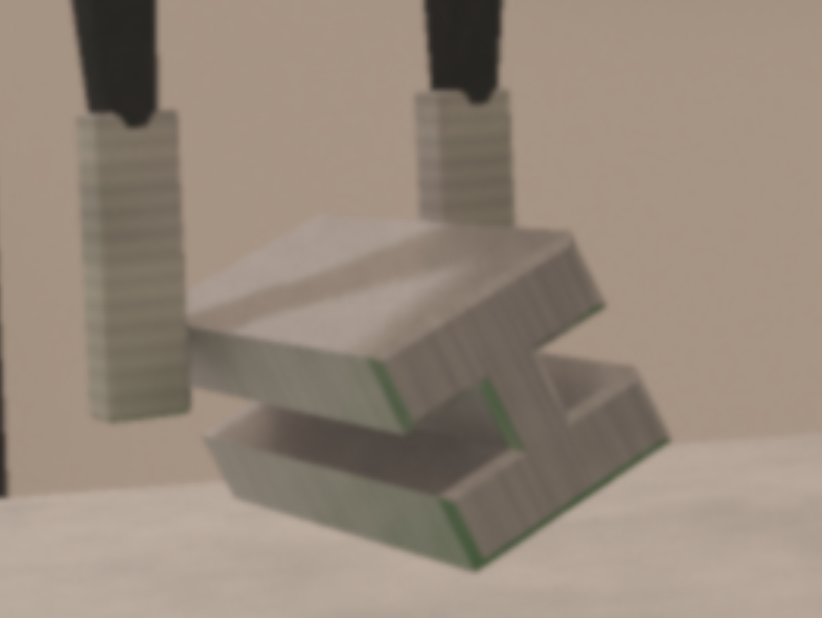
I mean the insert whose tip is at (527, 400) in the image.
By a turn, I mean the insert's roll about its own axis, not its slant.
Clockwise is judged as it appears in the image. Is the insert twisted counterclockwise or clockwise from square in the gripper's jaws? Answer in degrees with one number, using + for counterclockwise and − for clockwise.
25

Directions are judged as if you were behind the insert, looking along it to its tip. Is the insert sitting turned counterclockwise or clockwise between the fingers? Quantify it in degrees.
clockwise, 25 degrees
